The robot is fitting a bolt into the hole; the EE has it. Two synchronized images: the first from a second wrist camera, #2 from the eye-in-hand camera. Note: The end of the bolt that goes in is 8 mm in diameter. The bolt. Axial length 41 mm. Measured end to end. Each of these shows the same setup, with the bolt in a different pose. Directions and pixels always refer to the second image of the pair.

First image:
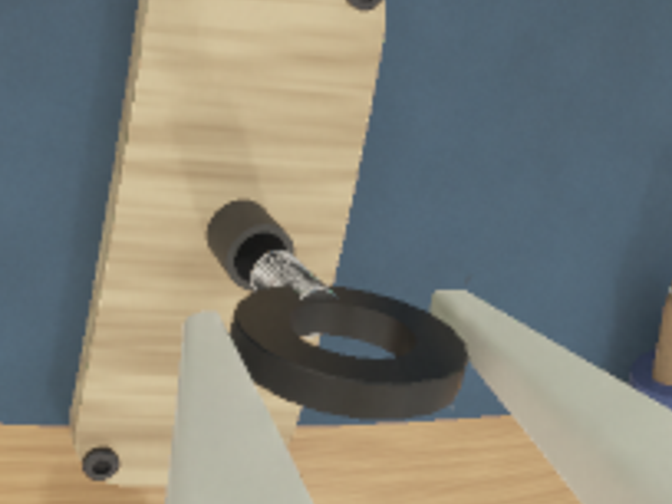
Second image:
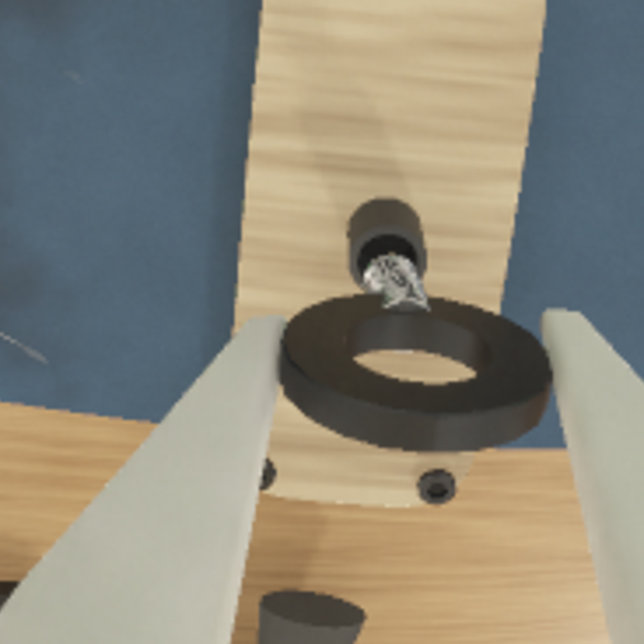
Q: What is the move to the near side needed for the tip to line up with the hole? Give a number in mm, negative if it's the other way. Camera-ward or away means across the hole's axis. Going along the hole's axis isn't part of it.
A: 0
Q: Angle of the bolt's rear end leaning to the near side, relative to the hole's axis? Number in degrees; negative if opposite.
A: 1

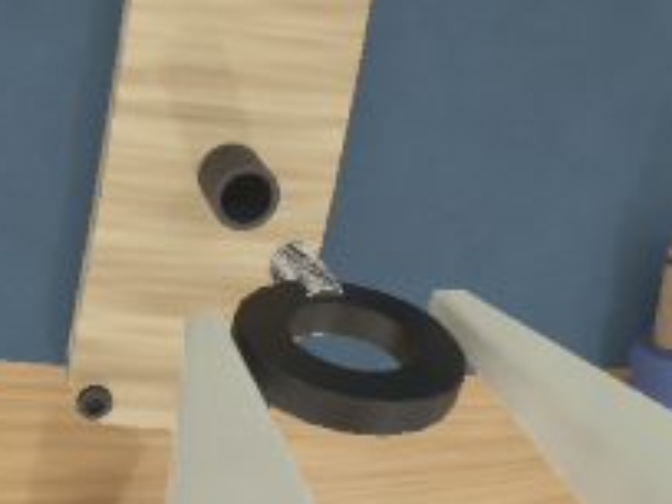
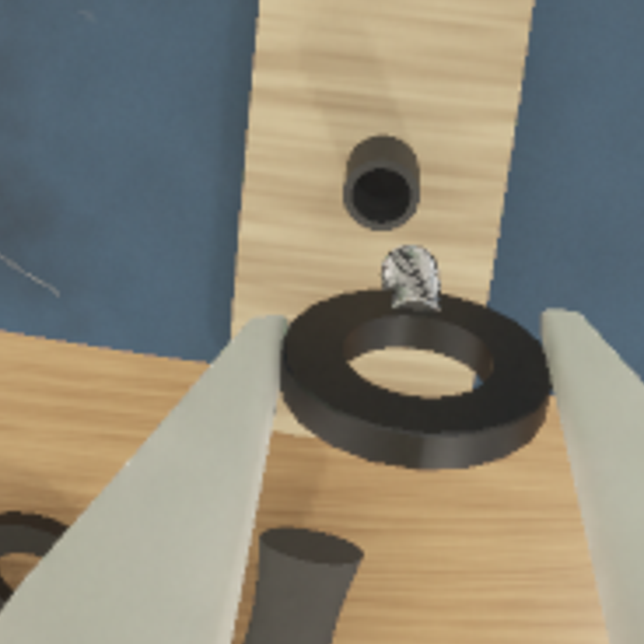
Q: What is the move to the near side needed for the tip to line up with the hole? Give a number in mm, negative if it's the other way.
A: 5
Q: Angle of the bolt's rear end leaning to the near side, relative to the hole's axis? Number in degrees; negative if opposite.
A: -3
